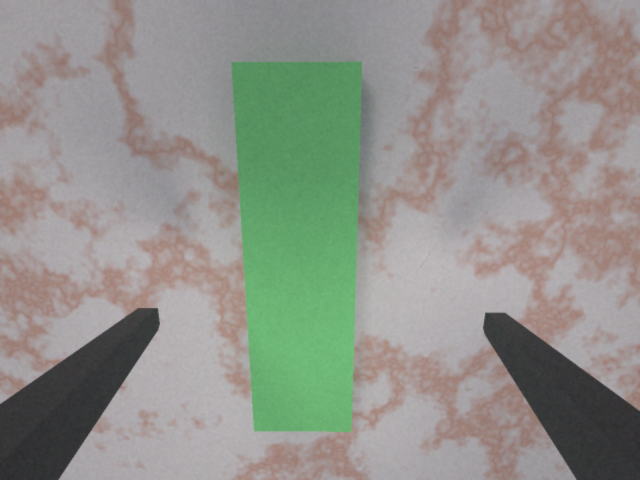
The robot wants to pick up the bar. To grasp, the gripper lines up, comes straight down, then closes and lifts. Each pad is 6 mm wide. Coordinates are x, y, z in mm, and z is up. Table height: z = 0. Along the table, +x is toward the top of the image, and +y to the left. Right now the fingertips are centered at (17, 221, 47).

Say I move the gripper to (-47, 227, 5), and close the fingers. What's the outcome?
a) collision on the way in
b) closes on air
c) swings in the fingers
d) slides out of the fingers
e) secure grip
e
